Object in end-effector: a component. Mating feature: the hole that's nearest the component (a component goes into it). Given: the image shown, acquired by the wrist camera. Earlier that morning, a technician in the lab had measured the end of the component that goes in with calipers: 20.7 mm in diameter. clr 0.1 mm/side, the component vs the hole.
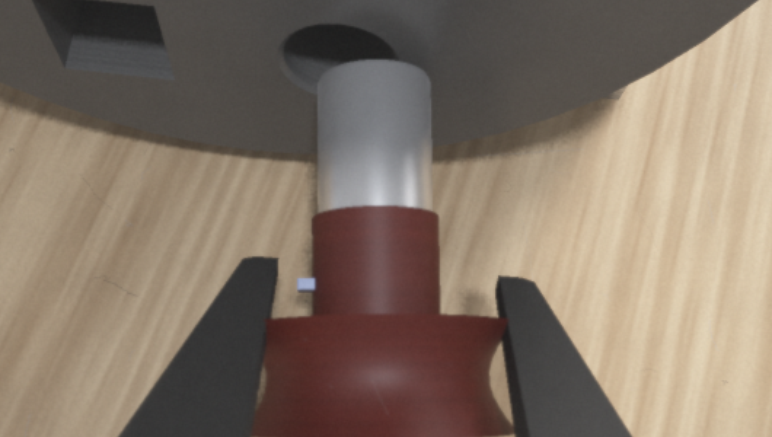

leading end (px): (373, 80)
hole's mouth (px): (338, 64)
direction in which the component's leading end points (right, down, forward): [-0.01, -1.00, 0.08]
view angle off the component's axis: 69 degrees
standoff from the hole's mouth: 3 mm
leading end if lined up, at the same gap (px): (337, 76)

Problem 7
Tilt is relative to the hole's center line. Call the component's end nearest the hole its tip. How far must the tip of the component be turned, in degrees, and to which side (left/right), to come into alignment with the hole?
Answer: 7 degrees, right

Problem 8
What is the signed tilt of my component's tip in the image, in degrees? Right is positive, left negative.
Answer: -7°

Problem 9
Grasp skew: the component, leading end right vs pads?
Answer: no

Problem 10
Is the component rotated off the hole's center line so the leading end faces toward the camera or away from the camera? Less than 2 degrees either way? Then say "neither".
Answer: toward

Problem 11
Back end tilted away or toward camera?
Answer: away

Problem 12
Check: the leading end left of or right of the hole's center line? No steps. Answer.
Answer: right

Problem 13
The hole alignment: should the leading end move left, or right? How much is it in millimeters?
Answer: left, 7 mm
